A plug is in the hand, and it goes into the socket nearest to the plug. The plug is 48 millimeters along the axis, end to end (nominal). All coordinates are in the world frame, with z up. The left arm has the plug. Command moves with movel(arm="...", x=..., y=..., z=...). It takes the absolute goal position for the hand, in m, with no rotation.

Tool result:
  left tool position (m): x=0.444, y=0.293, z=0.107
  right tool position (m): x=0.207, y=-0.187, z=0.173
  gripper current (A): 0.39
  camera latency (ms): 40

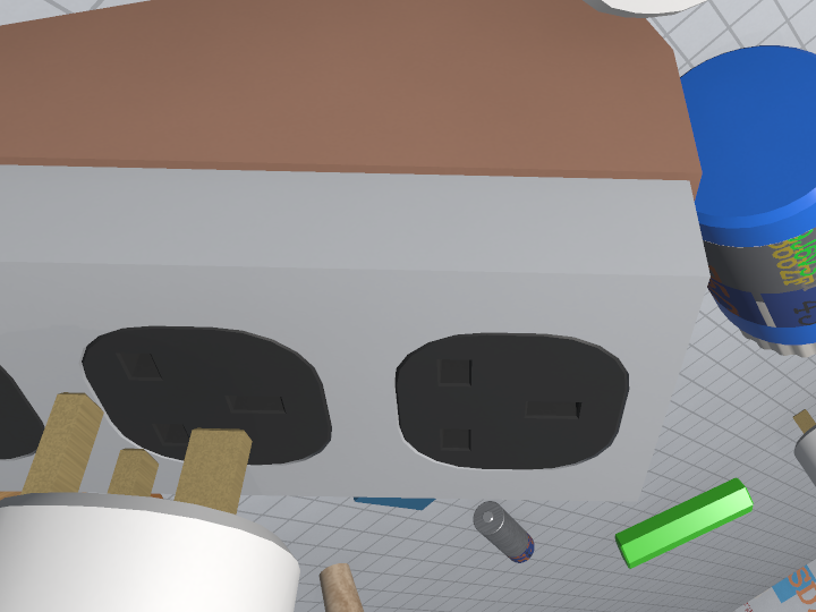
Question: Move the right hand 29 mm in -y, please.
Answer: movel(arm="right", x=0.207, y=-0.216, z=0.173)
